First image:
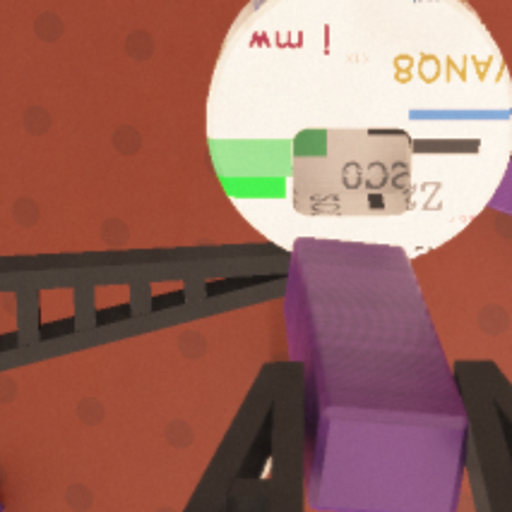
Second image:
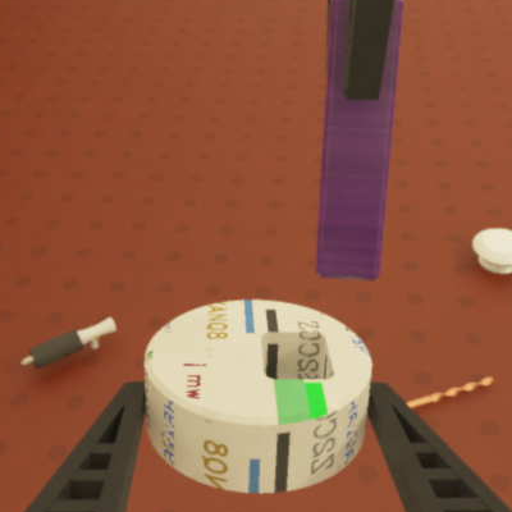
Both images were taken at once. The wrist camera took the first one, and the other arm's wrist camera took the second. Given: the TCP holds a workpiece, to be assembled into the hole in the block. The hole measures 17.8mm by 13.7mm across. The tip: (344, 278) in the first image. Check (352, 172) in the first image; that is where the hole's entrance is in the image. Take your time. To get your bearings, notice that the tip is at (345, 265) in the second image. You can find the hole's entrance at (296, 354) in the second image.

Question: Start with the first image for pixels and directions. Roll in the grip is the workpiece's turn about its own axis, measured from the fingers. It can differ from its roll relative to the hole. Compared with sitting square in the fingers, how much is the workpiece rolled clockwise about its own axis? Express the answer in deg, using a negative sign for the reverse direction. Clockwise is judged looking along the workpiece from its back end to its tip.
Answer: 7

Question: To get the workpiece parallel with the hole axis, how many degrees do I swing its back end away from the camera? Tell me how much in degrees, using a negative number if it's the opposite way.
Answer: 0

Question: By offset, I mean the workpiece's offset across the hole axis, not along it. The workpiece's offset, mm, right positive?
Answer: -2 mm

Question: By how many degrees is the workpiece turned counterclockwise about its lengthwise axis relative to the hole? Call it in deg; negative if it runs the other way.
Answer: -7

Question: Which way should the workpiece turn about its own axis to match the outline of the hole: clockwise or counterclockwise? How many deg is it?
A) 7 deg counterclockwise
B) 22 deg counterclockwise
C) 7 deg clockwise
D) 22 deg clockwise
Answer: A

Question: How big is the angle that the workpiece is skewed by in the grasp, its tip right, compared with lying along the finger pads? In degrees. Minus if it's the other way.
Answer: -4

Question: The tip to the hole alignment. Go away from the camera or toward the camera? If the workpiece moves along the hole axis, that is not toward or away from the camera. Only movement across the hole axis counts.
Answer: Toward

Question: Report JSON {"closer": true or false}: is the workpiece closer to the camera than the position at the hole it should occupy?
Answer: {"closer": false}
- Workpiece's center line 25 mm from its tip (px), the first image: (364, 359)
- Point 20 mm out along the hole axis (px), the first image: (357, 218)
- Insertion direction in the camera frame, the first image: [-0.06, -0.21, 0.98]
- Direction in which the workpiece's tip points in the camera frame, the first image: [-0.12, -0.21, 0.97]
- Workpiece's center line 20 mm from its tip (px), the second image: (353, 163)
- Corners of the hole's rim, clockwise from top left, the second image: (260, 332), (324, 332), (335, 379), (264, 379)
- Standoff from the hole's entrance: 21 mm
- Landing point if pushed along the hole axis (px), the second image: (338, 359)
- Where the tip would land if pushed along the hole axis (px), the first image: (340, 225)
